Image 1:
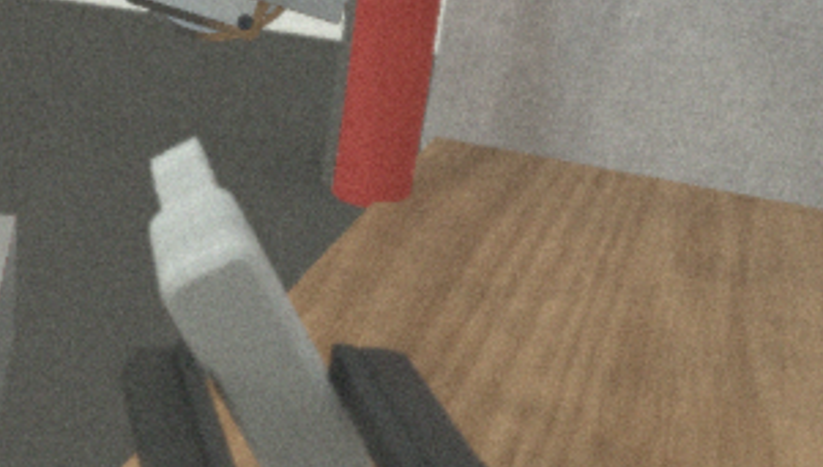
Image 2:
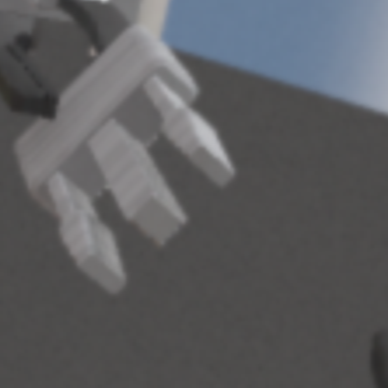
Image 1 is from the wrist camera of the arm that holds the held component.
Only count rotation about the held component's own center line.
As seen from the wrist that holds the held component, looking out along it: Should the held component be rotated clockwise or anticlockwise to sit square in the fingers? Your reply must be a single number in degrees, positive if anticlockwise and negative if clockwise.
-31.7
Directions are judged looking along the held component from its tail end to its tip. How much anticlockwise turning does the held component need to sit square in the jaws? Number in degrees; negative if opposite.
-31.7
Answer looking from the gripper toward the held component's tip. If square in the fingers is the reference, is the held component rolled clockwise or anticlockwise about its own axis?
Anticlockwise
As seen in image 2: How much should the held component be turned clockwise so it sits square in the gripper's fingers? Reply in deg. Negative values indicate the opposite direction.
-31.7
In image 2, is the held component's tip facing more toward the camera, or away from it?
Toward
